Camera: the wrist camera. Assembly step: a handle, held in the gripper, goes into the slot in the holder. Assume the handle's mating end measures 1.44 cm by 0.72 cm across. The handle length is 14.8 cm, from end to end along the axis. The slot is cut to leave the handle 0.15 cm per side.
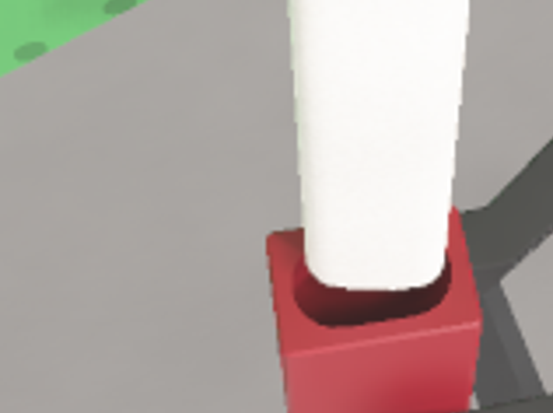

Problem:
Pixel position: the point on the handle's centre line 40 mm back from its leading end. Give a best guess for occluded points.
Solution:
(377, 73)
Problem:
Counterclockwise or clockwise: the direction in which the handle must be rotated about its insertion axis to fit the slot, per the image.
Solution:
counterclockwise
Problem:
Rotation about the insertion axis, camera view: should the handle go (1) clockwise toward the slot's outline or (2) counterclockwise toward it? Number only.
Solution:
2
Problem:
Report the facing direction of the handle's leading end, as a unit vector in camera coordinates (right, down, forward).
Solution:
[0.00, 0.62, 0.78]
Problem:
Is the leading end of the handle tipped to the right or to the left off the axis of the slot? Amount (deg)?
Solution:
left, 0.3°
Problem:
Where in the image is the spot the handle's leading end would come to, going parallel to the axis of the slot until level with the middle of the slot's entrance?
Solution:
(374, 287)
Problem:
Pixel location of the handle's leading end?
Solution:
(374, 270)
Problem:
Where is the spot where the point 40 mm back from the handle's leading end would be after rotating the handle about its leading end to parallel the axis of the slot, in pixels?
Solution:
(375, 72)
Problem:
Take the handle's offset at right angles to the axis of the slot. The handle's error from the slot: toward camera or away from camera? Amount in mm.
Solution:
Toward camera, 1.1 mm.
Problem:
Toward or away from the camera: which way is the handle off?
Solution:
Toward the camera
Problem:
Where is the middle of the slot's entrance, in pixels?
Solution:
(371, 277)
